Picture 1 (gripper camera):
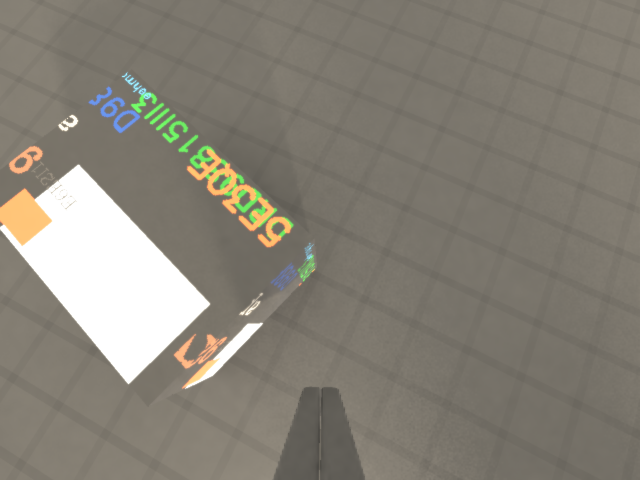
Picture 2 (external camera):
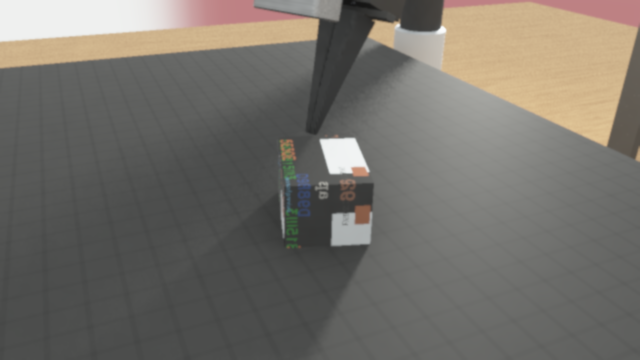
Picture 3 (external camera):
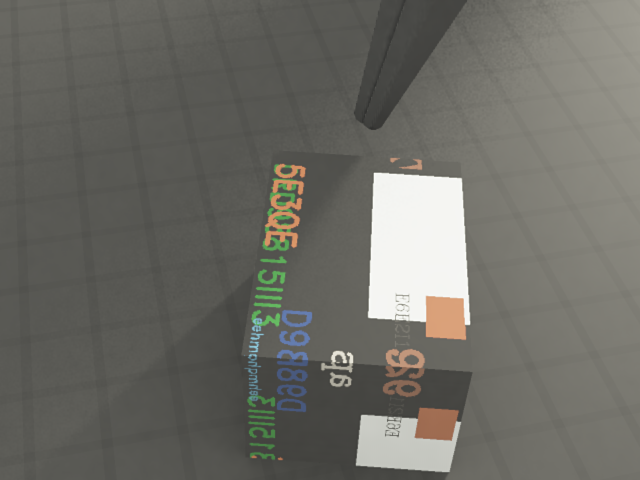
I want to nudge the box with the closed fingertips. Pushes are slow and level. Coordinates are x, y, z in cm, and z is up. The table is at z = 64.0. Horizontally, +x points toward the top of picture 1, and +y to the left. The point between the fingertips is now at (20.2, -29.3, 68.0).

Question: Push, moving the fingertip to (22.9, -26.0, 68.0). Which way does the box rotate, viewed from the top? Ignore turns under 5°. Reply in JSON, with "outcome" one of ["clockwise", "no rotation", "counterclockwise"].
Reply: {"outcome": "no rotation"}
